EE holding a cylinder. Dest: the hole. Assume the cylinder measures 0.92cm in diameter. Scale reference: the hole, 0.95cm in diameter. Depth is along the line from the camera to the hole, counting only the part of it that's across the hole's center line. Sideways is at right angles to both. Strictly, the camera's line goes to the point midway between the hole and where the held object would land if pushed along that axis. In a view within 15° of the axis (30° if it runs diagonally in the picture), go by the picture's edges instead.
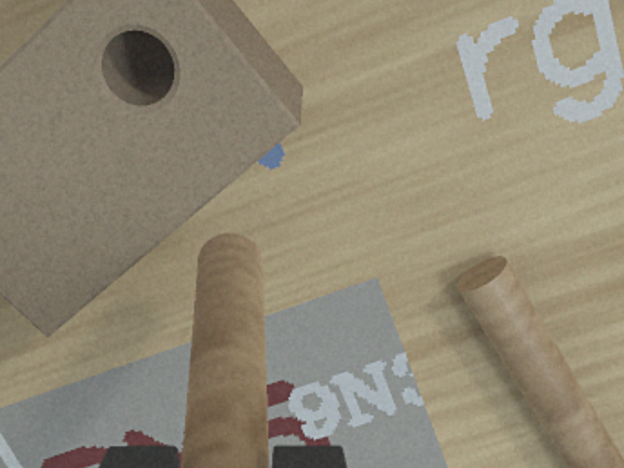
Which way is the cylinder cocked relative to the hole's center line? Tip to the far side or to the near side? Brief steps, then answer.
Tip at [230, 262]
30 mm back along its center line: [227, 379]
If it were straight, that would be at [210, 359]
The difference has a component of 14.1 px to the far side
At about 7.55 px/mm, that's 14.1 / 7.55 = 1.9 mm
Its rear end leans asin(1.9 / 30) = 4° that way, so its tip points to the near side
Answer: Near side

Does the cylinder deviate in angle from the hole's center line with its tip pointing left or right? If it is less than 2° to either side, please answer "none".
Left

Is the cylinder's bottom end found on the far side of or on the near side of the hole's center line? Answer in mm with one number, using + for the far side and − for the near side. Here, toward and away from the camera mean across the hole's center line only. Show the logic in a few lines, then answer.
Tip at [230, 262], hole at [137, 70]
Gap along the axis ≈ 1.6 mm
Pushed straight in, it lands at [231, 258]
Its miss has a component of 135.2 px to the far side
Scale that way ≈ 7.07 px/mm
Offset = 135.2 / 7.07 = 19.1 mm
Answer: 19.1
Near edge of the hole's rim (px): [149, 35]
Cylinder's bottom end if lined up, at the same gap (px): [135, 72]
